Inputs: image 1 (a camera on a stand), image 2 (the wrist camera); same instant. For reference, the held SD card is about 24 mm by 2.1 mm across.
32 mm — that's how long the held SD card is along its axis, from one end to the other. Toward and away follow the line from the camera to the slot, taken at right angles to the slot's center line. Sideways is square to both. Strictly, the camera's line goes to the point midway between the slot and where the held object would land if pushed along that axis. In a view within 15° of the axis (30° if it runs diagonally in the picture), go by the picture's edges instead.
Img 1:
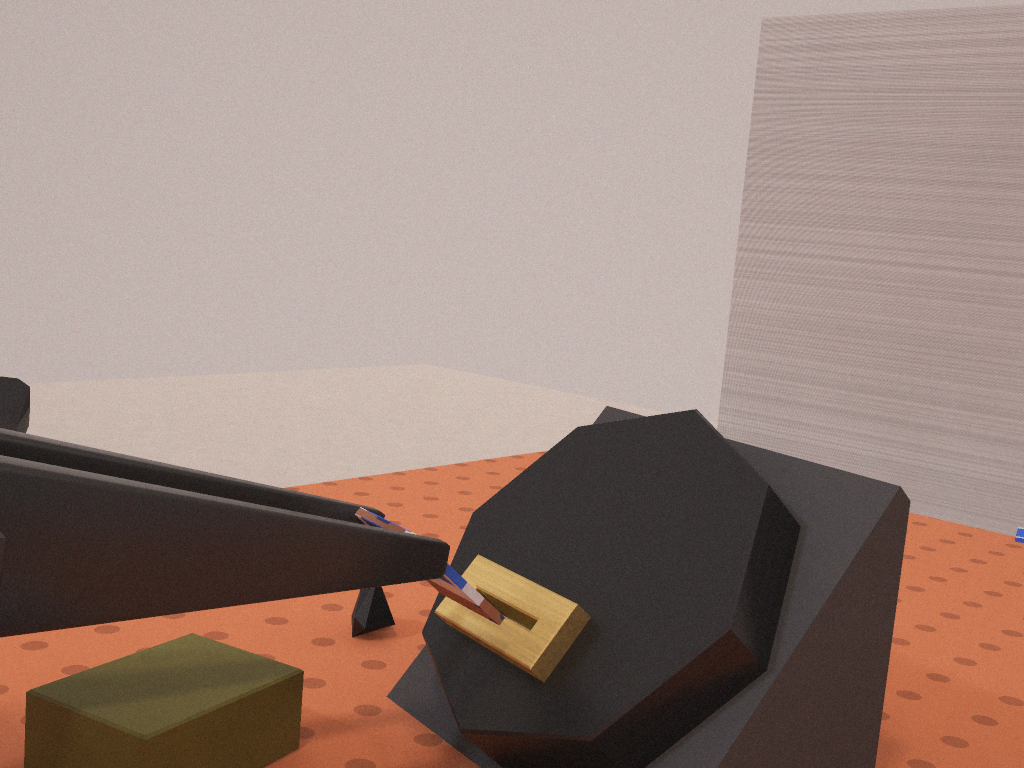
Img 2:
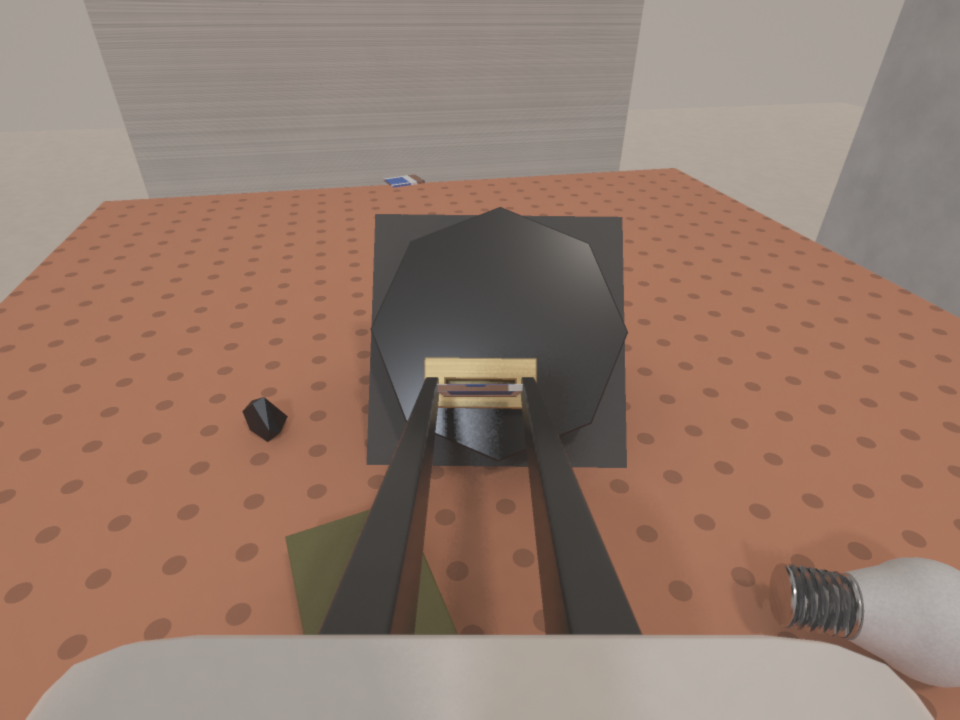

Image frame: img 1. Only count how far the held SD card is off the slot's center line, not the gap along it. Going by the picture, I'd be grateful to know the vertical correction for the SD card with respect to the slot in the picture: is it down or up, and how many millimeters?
Up, 4 mm
